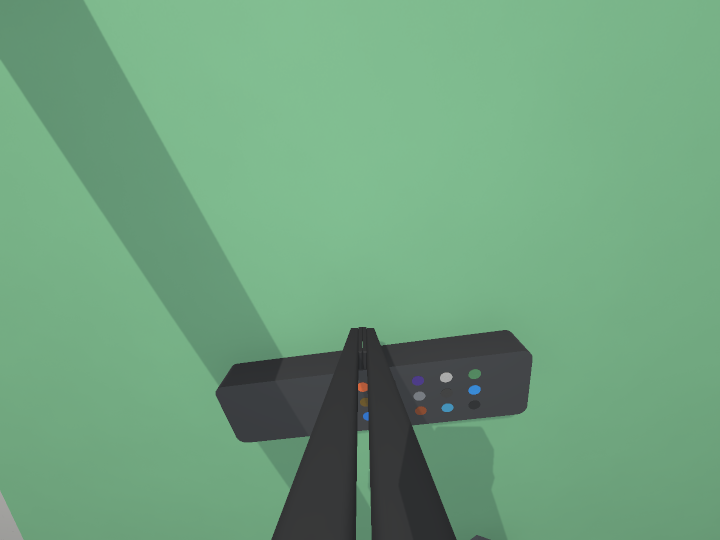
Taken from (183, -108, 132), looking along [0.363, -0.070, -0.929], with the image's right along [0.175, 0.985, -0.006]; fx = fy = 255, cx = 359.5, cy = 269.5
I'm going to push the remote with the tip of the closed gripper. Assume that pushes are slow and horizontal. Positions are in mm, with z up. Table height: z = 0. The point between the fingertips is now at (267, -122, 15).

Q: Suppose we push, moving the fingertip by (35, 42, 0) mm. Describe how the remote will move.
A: It slides, and turns clockwise by about 10° (seen from above).

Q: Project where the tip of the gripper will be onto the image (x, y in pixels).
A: (443, 373)

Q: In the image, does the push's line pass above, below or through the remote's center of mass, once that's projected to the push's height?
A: Above it

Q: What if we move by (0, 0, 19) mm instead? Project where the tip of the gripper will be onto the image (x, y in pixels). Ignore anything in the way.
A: (362, 358)
